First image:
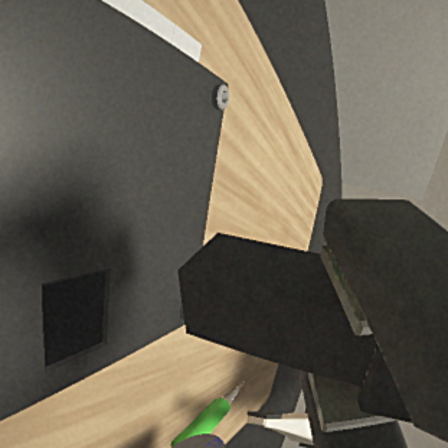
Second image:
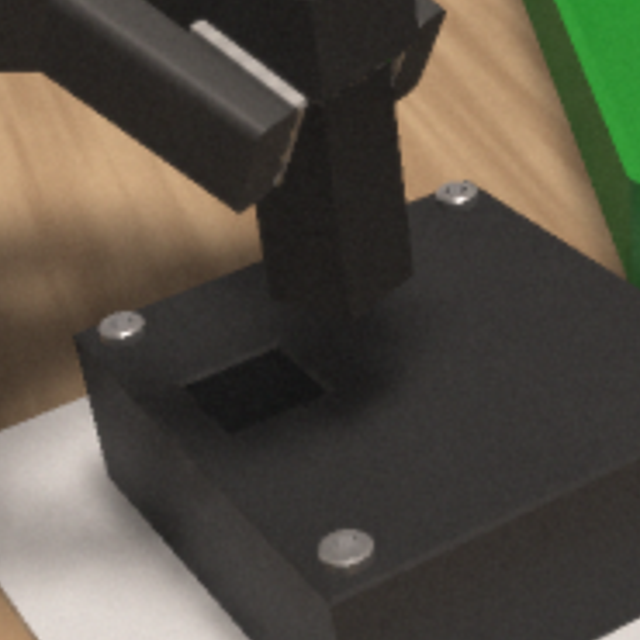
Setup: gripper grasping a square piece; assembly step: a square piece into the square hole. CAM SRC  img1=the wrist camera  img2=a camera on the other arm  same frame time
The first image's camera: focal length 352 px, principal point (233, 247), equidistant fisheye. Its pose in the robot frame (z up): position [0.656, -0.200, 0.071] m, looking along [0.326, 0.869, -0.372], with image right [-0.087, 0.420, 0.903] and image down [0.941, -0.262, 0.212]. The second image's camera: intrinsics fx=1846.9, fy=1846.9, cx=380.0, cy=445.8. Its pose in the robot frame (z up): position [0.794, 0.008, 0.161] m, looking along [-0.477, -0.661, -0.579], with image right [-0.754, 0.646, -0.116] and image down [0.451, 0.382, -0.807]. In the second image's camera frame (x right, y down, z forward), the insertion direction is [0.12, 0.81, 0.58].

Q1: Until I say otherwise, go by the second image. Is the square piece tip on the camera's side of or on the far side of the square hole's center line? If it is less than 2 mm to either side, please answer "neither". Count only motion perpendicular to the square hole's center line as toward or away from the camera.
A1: Camera's side
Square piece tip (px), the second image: (342, 286)
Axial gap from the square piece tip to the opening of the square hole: 17.0 mm
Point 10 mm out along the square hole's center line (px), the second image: (242, 321)
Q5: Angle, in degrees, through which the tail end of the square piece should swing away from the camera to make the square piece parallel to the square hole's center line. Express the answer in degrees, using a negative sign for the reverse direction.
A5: 0
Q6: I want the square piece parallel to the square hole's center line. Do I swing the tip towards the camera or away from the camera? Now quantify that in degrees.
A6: 0°
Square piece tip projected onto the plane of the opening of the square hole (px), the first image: (125, 259)
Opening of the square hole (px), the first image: (78, 318)
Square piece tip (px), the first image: (201, 282)
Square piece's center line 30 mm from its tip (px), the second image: (310, 58)
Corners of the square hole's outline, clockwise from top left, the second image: (181, 383), (276, 343), (329, 389), (230, 431)
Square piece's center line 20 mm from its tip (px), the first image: (318, 313)
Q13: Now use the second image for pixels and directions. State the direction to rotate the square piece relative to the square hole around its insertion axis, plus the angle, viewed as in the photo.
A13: clockwise, 22°
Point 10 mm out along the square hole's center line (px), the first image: (120, 339)
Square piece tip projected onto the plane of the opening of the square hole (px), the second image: (359, 399)
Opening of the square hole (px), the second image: (254, 386)
